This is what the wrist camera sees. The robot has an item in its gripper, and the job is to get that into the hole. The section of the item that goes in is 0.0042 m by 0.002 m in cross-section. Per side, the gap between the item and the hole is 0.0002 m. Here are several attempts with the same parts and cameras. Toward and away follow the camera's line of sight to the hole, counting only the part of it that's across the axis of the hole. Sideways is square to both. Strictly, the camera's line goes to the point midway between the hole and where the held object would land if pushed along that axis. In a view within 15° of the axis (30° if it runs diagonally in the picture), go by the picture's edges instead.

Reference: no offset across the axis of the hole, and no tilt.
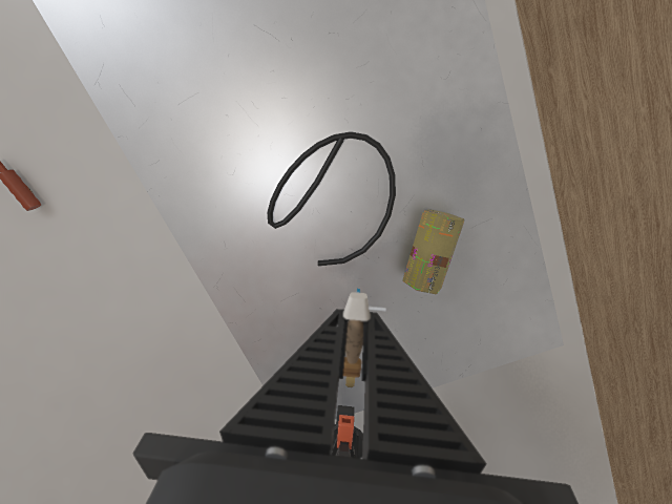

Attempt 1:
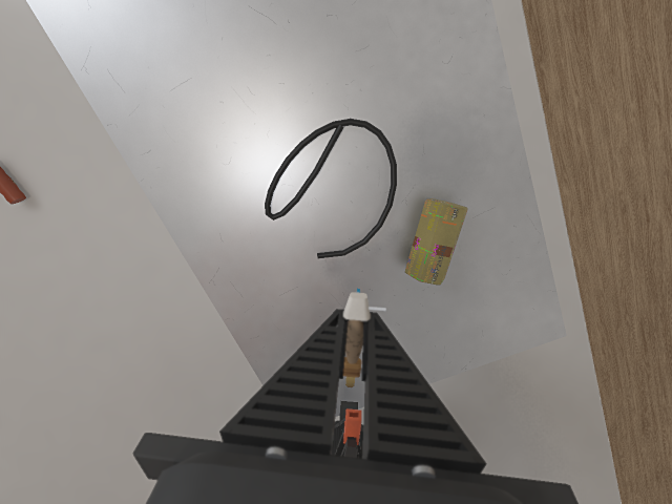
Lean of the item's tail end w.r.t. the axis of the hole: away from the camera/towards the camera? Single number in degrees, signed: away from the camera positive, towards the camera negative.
0
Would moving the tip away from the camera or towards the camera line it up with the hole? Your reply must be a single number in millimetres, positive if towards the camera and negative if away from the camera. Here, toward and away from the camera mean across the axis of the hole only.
2.1
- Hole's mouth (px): (354, 414)
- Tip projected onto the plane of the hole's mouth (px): (347, 409)
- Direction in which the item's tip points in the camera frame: [-0.04, 0.84, 0.54]

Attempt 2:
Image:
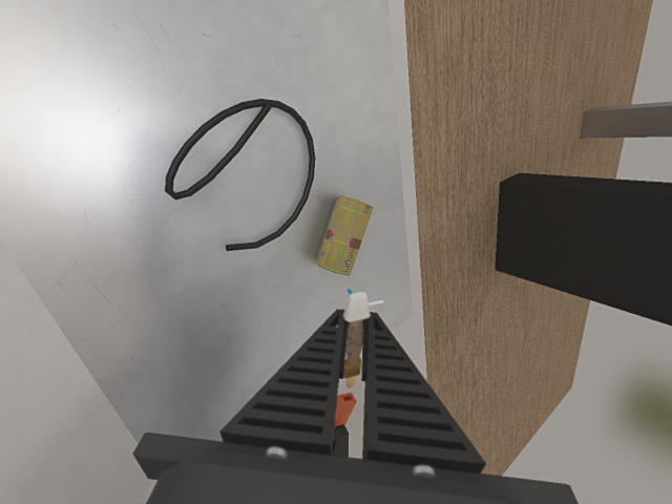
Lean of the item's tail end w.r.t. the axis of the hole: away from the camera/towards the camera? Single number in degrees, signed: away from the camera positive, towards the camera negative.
-15
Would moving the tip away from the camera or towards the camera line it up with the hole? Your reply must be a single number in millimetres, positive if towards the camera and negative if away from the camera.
1.3
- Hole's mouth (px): (347, 397)
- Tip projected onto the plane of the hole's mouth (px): (346, 394)
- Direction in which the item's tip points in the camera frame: [-0.04, 0.84, 0.54]

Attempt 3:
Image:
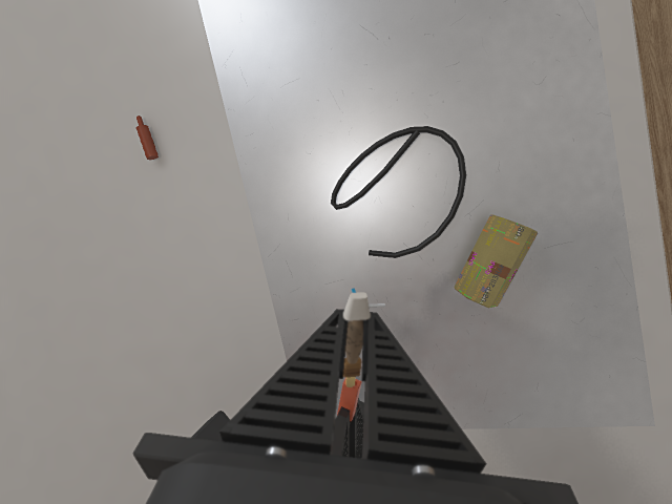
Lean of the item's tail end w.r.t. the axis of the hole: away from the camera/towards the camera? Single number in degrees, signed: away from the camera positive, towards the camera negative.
-8
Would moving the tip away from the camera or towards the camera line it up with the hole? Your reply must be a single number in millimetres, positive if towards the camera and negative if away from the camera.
-3.6
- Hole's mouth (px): (352, 381)
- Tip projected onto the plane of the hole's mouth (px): (349, 387)
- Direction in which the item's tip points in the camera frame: [-0.04, 0.84, 0.54]

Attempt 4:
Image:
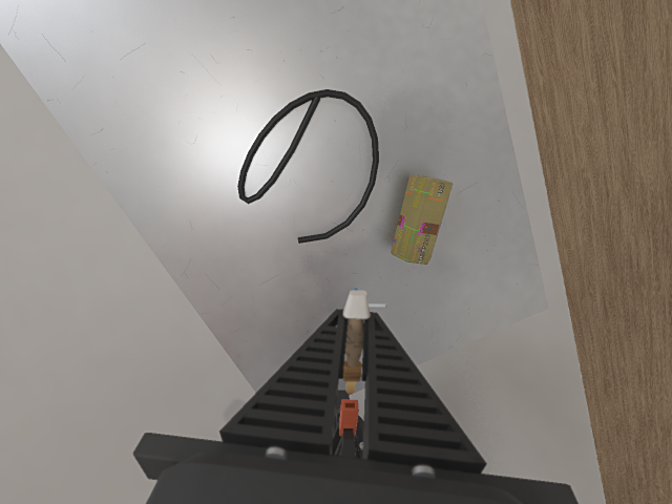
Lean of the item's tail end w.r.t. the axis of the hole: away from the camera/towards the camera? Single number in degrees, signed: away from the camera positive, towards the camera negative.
7
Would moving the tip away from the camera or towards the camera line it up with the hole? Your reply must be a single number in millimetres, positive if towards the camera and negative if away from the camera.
2.8
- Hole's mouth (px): (350, 405)
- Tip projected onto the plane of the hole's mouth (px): (349, 399)
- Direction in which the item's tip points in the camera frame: [-0.03, 0.89, 0.46]

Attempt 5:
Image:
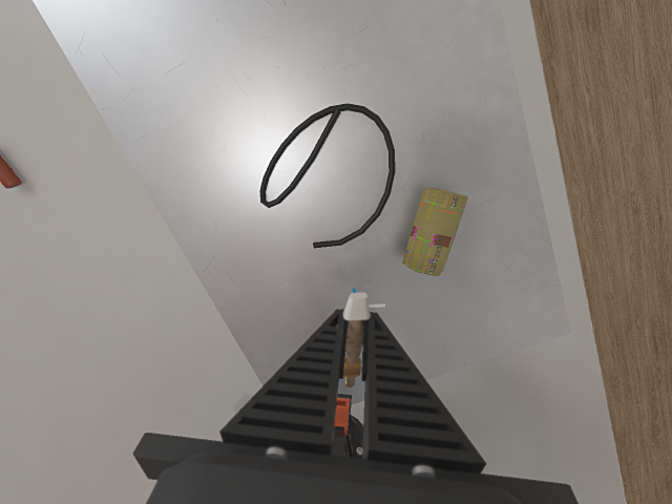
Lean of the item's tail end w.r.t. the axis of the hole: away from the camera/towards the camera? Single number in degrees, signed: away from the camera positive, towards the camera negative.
0
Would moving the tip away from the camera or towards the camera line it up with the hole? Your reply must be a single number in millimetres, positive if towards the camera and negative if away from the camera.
3.3
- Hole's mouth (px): (341, 402)
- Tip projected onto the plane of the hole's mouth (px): (348, 397)
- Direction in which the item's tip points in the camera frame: [-0.04, 0.84, 0.54]

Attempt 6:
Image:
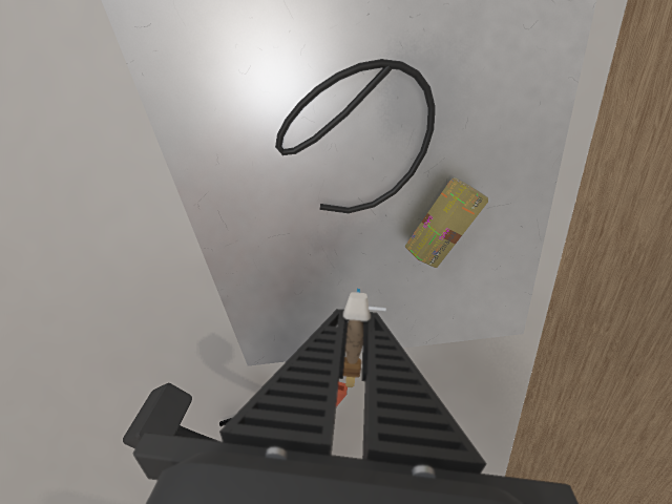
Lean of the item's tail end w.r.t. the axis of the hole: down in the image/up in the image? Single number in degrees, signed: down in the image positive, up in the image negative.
-12
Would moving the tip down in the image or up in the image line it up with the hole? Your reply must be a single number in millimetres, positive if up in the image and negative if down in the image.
2.6
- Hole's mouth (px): (339, 387)
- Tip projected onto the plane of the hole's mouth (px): (344, 393)
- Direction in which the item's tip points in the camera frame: [-0.04, 0.84, 0.54]
